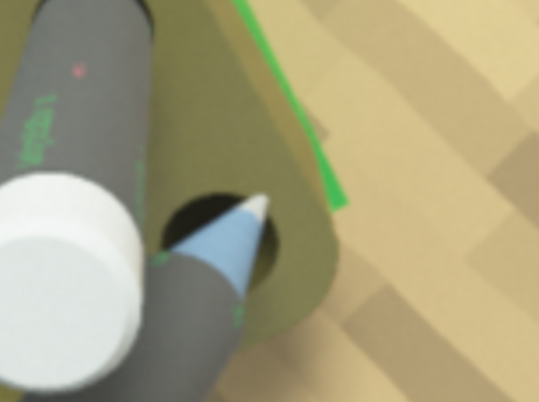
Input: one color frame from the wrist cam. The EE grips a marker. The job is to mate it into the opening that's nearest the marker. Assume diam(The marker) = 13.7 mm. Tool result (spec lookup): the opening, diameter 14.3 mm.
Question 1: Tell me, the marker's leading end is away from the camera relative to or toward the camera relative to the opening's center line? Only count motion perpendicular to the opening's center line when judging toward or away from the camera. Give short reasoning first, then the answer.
Leading end at (261, 200), opening at (219, 247)
Gap along the axis ≈ 0.4 mm
Pushed straight in, it lands at (261, 199)
Its miss has a component of 42.5 px toward the camera
Scale that way ≈ 7.75 px/mm
Offset = 42.5 / 7.75 = 5.5 mm
Final answer: Toward
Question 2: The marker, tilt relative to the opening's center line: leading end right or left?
Right
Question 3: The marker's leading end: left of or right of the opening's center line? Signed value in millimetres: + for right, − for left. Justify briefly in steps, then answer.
Leading end at (261, 200), opening at (219, 247)
Gap along the axis ≈ 0.4 mm
Pushed straight in, it lands at (261, 199)
Its miss has a component of 47.4 px right
Scale that way ≈ 8.56 px/mm
Offset = 47.4 / 8.56 = 5.5 mm
Final answer: 5.5
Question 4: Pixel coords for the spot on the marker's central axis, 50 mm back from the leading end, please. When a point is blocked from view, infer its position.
(121, 393)
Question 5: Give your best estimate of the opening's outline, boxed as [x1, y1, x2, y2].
[159, 192, 279, 300]
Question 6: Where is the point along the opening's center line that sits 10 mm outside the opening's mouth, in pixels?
(221, 280)
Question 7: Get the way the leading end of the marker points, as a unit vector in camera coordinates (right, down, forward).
[0.44, -0.44, 0.78]
